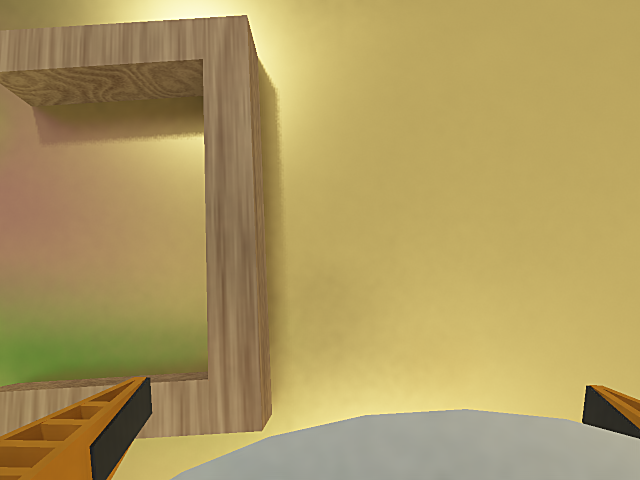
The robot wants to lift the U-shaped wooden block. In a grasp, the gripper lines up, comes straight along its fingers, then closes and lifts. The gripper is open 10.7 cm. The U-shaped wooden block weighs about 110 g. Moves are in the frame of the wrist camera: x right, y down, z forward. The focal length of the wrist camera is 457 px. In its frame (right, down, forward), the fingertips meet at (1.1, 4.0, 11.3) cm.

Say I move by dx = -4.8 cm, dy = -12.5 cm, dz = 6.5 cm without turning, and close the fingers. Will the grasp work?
No.

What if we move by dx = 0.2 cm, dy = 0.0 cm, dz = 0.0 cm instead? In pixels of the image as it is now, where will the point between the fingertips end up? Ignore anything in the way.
(375, 399)

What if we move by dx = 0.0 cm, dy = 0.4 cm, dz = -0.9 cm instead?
(370, 430)

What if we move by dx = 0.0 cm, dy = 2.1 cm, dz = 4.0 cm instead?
(353, 421)

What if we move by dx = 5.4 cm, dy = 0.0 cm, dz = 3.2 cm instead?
(523, 364)

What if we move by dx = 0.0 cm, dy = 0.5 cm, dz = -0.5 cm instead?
(368, 427)

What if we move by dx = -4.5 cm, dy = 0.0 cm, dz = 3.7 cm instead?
(216, 360)

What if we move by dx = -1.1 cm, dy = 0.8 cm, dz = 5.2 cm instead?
(321, 370)
